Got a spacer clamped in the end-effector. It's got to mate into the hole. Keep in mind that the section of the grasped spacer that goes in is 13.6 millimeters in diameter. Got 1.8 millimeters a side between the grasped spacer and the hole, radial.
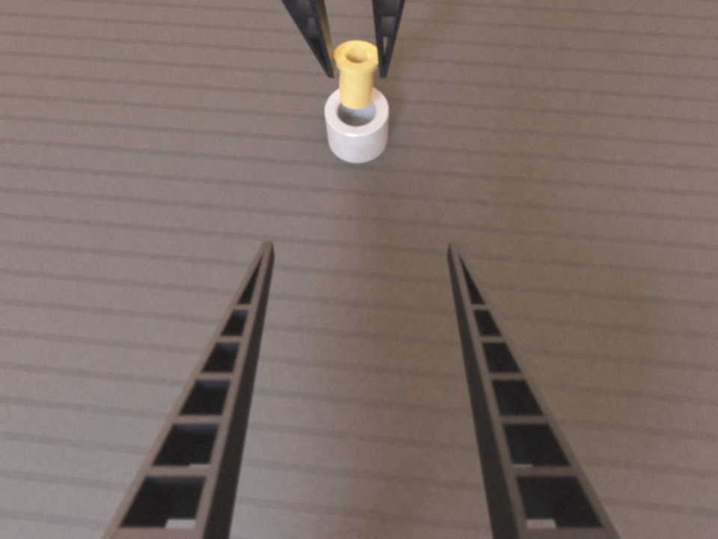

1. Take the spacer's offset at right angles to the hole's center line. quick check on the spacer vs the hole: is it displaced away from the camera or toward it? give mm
toward the camera, 2.9 mm
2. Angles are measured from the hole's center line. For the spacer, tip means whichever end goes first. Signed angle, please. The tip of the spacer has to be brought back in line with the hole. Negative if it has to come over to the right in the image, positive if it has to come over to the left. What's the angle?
-4°
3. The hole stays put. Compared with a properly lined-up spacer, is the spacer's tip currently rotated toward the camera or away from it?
The tip is rotated 11° toward the camera.
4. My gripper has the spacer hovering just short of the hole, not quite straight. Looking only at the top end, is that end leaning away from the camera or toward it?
Away from the camera.
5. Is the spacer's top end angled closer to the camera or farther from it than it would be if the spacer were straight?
It's angled farther from the camera.
